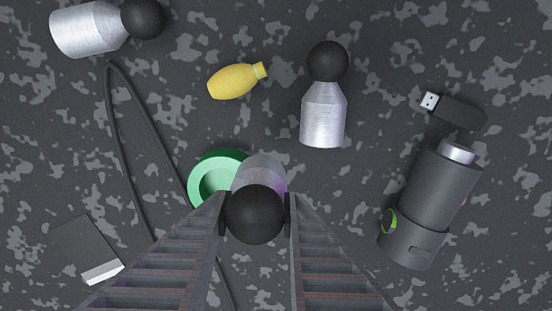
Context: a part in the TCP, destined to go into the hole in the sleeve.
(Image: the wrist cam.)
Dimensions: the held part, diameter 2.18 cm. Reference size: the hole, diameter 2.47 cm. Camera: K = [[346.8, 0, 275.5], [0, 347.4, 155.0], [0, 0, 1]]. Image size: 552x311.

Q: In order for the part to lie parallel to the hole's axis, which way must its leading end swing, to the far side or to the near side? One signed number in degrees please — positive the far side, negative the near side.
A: -6
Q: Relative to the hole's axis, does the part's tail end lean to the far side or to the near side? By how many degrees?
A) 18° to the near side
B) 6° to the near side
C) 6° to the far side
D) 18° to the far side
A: B
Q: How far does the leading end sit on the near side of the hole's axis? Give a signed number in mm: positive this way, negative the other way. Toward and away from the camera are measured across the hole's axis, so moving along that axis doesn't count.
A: 24.0
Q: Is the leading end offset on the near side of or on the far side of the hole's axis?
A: near side
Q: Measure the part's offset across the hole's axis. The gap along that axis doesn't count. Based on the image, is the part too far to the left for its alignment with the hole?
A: No
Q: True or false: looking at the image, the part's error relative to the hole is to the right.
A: True
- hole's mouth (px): (222, 190)
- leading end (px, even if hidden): (261, 178)
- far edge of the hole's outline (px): (216, 210)
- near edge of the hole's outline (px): (229, 169)
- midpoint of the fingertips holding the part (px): (258, 197)
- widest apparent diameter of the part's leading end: 48 px
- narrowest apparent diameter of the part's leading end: 46 px
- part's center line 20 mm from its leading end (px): (258, 194)
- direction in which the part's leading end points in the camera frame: [0.00, -0.24, 0.97]
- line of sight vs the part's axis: 18°
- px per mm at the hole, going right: 1.9
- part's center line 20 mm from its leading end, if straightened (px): (256, 199)
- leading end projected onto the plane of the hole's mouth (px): (265, 158)
